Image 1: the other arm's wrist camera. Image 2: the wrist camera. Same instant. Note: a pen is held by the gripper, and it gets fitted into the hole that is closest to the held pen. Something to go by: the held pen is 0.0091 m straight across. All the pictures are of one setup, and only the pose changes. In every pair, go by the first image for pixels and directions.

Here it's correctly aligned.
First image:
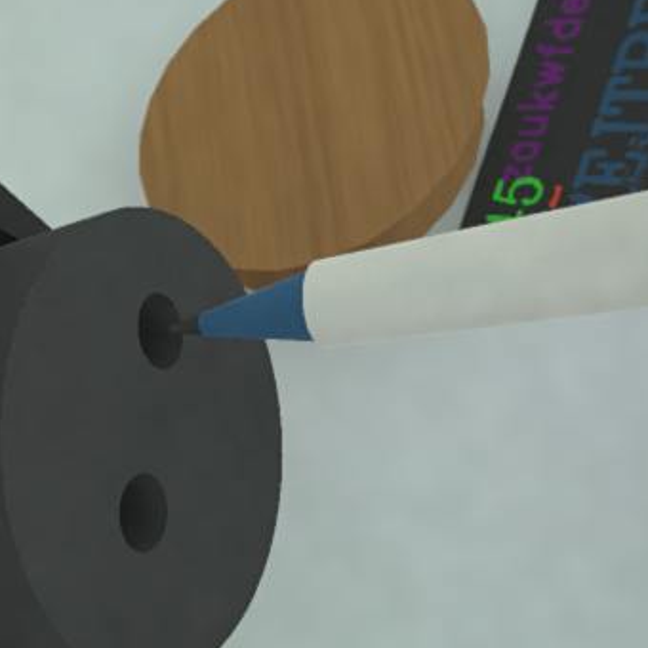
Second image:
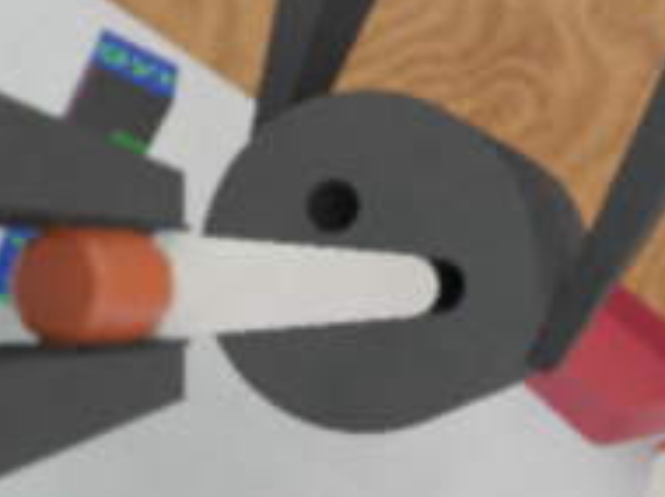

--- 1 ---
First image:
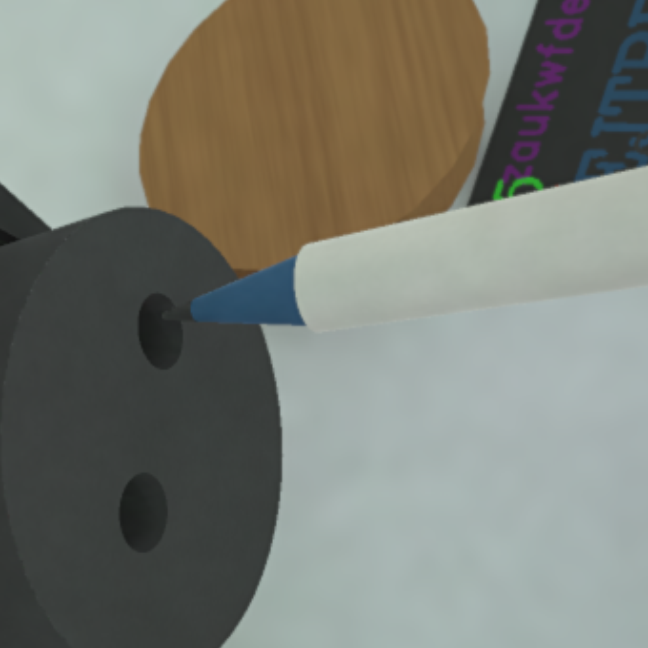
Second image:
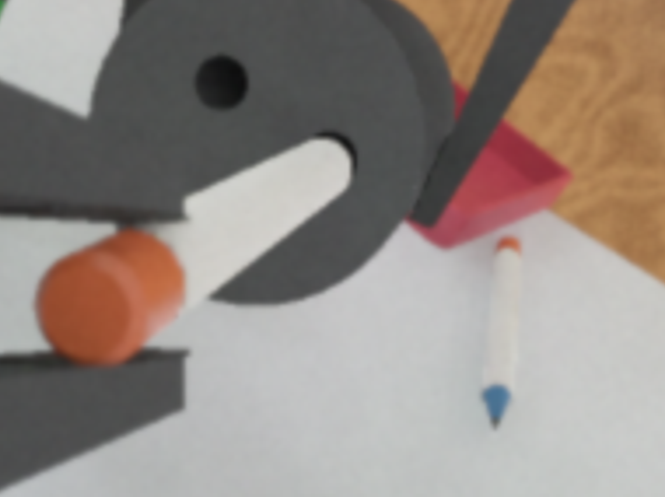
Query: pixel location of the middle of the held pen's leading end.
[163, 316]
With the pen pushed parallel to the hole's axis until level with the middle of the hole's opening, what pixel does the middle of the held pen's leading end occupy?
[155, 317]

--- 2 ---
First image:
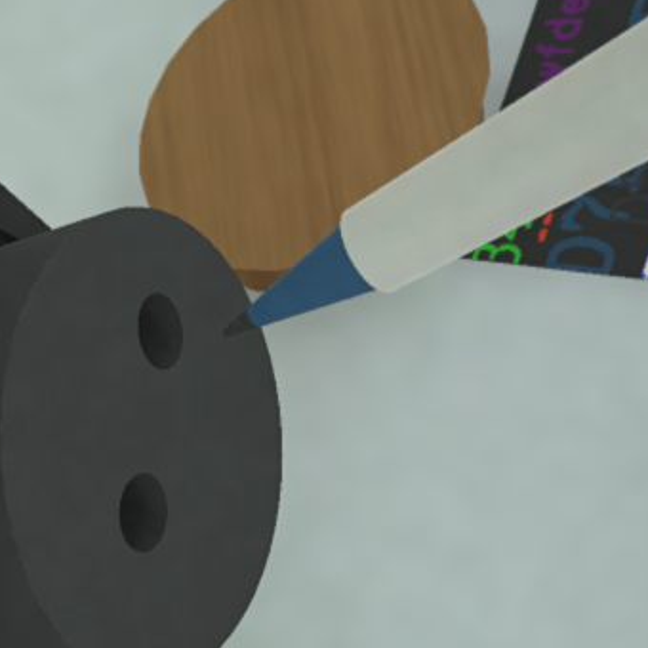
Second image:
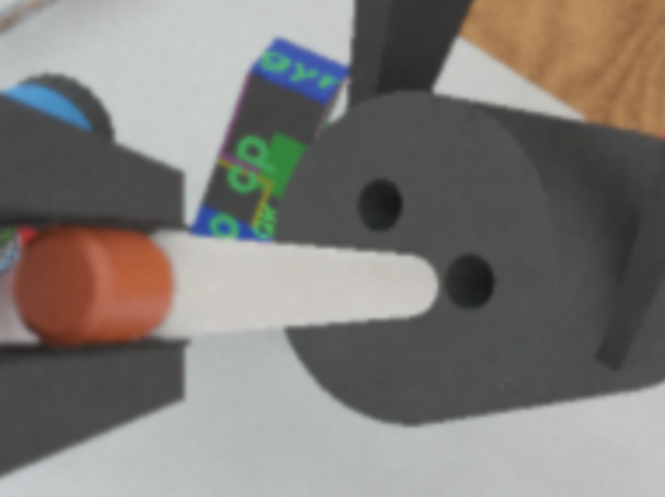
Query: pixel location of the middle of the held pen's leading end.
[224, 334]
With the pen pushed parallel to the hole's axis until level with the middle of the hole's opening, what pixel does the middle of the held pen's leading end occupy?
[167, 342]
